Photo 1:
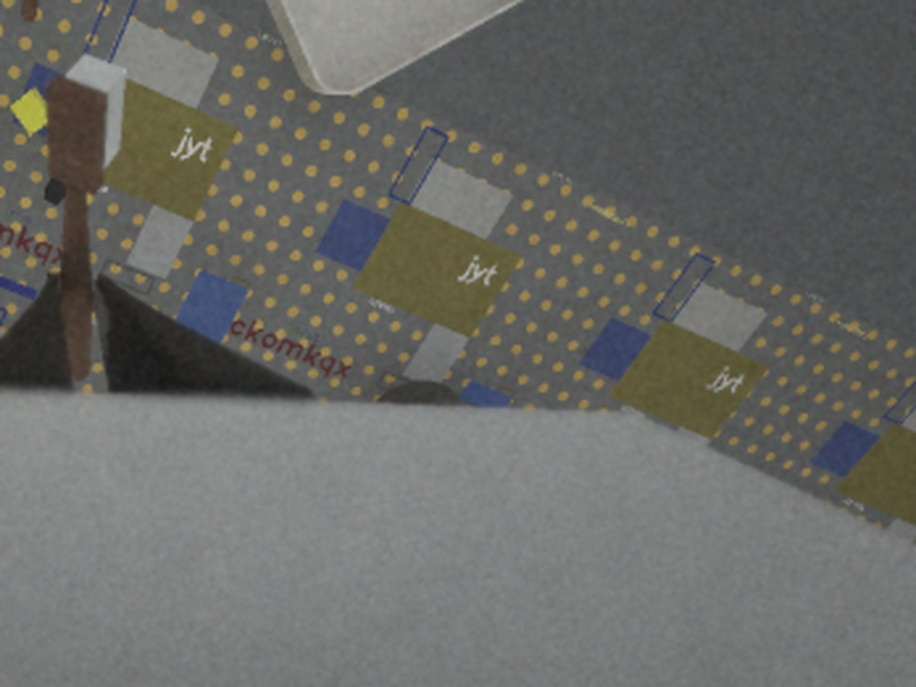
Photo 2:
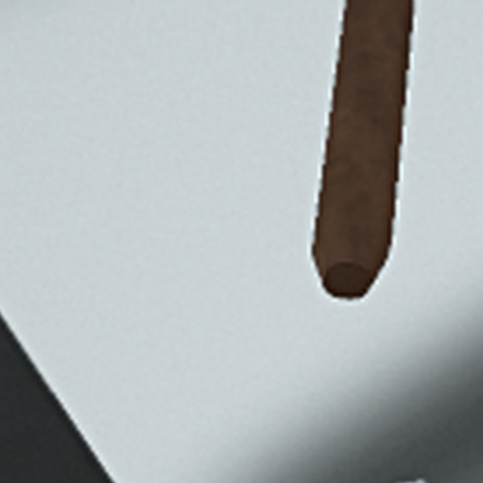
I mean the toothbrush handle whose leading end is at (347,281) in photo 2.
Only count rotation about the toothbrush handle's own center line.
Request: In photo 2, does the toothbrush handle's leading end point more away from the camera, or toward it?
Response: toward
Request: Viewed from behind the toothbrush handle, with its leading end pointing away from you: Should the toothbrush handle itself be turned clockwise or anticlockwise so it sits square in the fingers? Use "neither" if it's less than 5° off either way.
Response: anticlockwise
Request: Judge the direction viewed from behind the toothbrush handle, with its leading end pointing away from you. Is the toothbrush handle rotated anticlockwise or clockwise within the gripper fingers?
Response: clockwise
